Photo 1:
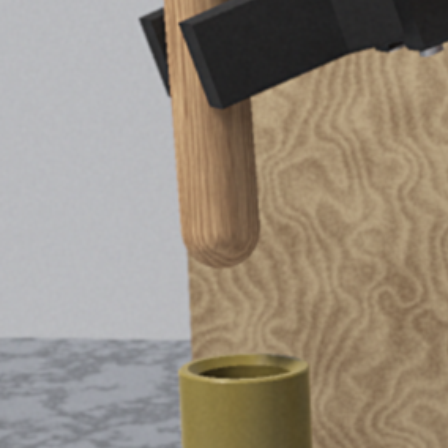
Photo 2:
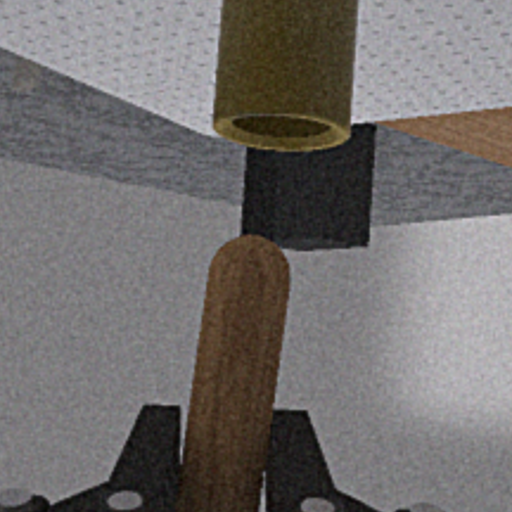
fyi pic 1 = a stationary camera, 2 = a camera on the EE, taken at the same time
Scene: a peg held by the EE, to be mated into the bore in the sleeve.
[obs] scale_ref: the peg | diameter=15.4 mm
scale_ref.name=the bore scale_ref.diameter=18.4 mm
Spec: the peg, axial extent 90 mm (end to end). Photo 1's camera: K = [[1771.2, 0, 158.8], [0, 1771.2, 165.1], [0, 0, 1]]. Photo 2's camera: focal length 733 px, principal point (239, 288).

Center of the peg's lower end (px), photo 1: (223, 267)
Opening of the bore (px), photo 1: (243, 366)
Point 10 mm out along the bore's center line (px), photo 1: (241, 315)
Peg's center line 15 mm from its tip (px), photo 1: (217, 190)
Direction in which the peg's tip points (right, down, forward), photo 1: [0.07, 1.00, 0.04]
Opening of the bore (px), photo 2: (280, 133)
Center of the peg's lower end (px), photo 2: (255, 236)
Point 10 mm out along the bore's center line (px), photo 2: (276, 187)
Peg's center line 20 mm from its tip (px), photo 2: (240, 344)
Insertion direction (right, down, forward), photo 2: [0.07, -1.00, 0.06]
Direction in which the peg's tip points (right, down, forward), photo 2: [0.14, -0.99, 0.05]
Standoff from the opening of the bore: 19.0 mm
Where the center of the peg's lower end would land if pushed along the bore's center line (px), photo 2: (262, 135)
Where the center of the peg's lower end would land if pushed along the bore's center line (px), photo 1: (227, 364)
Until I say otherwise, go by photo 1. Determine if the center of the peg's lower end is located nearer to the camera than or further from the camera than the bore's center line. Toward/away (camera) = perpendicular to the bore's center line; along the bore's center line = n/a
Further
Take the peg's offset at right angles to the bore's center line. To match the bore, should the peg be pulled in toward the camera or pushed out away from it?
Pulled in
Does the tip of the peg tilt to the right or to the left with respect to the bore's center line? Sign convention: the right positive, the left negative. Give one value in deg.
2
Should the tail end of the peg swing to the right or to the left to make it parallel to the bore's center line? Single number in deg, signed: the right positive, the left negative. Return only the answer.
2
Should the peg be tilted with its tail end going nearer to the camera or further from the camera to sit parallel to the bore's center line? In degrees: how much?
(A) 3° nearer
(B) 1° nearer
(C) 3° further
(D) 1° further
A
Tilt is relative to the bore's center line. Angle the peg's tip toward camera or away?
away
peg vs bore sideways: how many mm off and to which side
3.2 mm, left
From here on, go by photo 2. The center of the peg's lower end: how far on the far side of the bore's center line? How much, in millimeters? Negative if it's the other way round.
2.1
